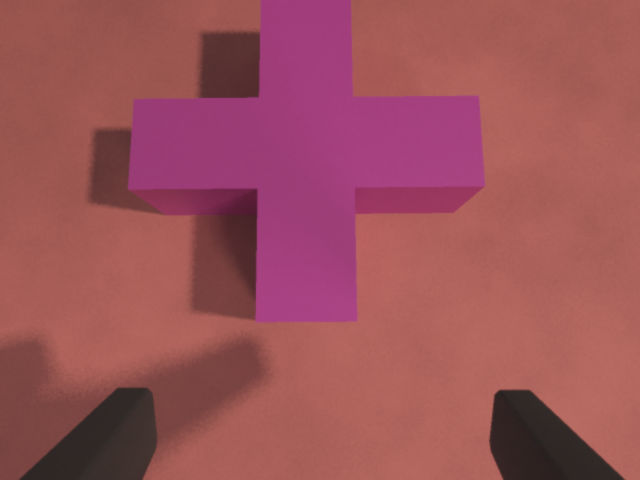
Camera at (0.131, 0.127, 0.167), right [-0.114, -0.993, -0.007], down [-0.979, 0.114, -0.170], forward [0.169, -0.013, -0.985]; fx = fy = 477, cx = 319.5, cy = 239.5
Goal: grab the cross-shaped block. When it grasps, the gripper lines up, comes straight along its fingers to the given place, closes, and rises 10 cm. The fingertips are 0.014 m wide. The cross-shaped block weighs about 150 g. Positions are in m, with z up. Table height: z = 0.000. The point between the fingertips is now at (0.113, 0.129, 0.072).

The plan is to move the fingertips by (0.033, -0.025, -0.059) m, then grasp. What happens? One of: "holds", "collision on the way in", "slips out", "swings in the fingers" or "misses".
collision on the way in

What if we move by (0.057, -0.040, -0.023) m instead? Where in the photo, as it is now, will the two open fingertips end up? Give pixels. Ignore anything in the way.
(325, 151) and (574, 152)

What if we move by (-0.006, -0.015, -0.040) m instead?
(263, 404) and (499, 405)

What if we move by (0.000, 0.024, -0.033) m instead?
(105, 403) and (354, 404)

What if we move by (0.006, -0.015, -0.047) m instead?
(260, 356) and (481, 357)

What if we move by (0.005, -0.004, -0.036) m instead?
(215, 370) and (455, 371)

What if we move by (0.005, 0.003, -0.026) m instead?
(179, 378) and (440, 379)
